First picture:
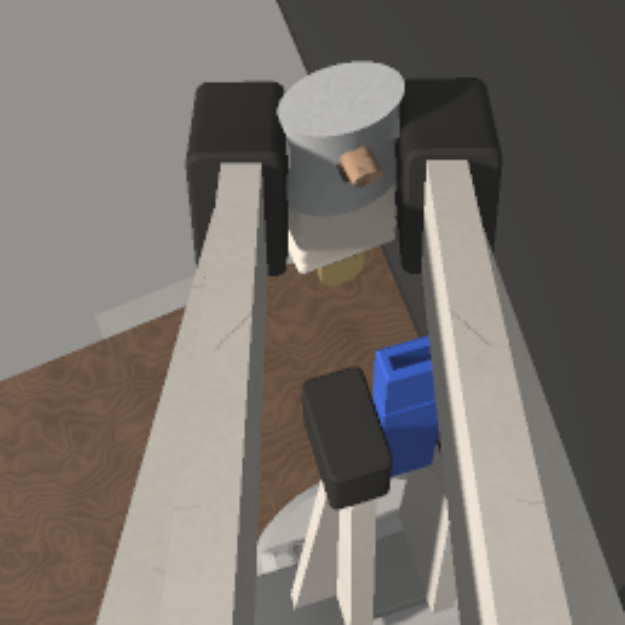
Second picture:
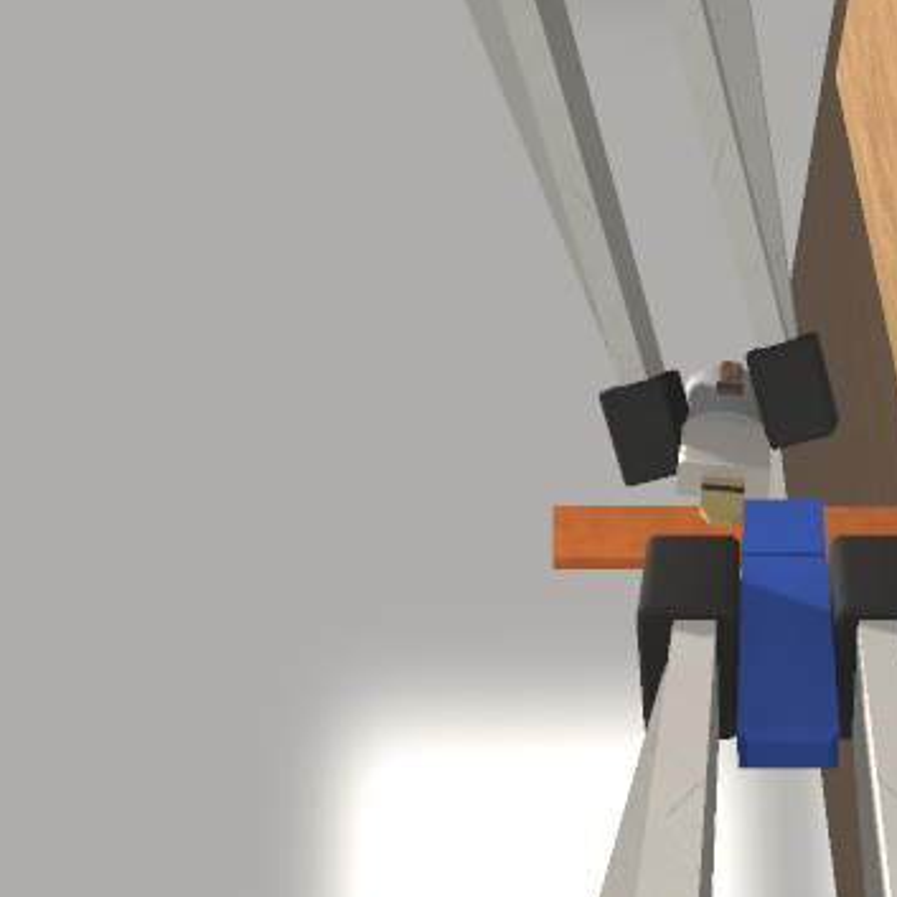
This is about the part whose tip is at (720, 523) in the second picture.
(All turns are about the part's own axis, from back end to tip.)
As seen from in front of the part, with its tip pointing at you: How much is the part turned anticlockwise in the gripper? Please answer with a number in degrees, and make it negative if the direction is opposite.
-22
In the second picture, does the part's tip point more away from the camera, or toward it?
Toward
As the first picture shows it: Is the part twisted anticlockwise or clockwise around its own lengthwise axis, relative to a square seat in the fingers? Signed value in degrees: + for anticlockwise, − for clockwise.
22
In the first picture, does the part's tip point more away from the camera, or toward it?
Away
